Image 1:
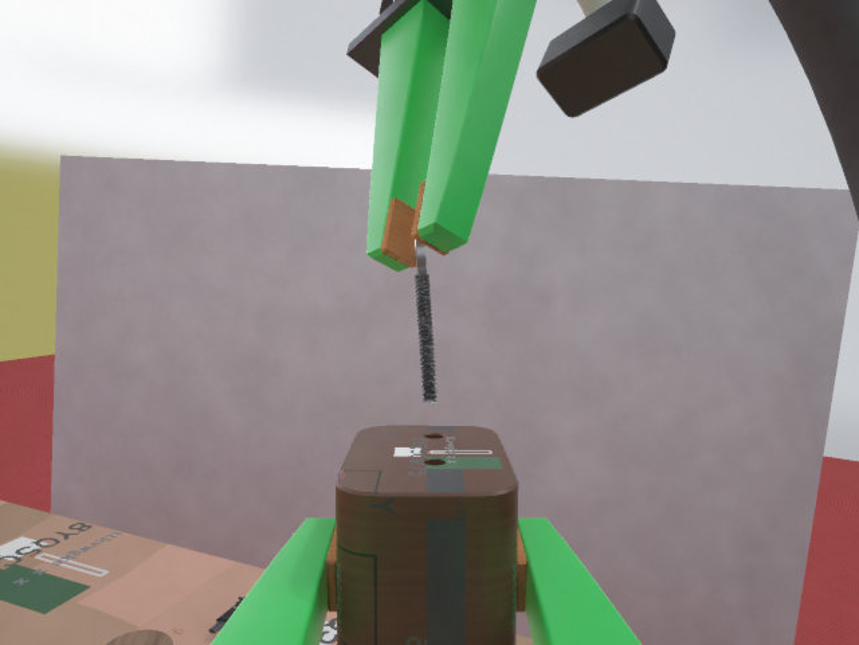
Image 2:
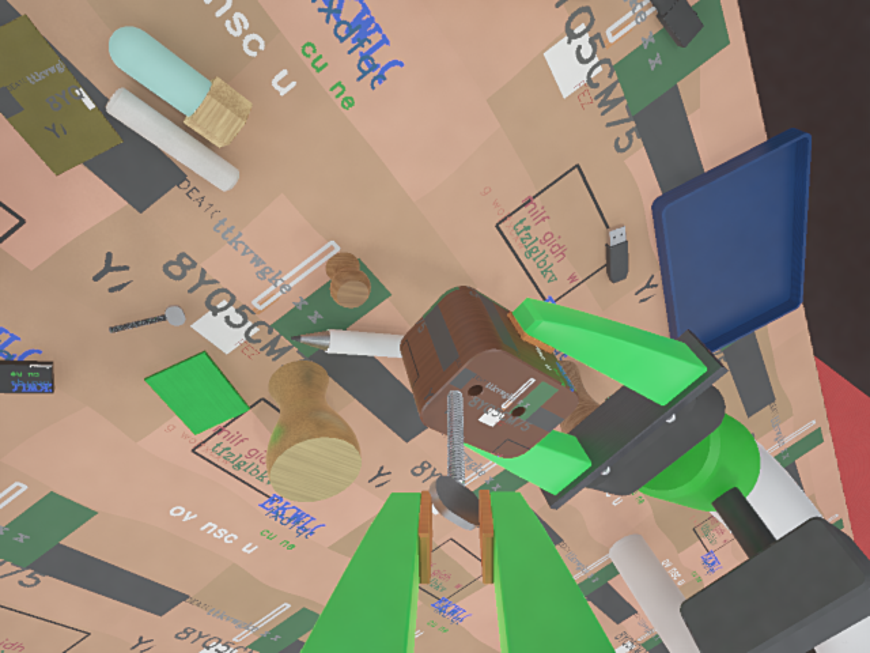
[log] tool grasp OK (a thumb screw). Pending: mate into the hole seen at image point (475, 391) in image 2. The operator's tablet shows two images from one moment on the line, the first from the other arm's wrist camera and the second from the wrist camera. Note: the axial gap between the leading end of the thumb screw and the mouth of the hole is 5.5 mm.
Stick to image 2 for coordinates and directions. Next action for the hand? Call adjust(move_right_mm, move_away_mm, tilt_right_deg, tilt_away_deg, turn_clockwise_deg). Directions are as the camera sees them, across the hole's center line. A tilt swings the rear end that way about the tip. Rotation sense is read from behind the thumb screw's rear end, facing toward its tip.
adjust(5.6, 7.5, 12, 12, 0)
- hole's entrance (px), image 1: (434, 435)
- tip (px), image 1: (430, 402)
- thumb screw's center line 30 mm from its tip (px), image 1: (422, 280)
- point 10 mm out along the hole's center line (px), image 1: (434, 391)
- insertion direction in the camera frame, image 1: [0.00, 1.00, 0.08]
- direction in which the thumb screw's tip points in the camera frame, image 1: [0.07, 0.98, -0.20]
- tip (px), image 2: (455, 395)
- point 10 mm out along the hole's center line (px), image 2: (486, 417)
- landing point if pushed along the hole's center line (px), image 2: (449, 381)
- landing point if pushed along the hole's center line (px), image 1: (430, 425)
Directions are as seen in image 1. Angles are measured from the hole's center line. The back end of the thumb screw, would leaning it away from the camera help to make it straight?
No
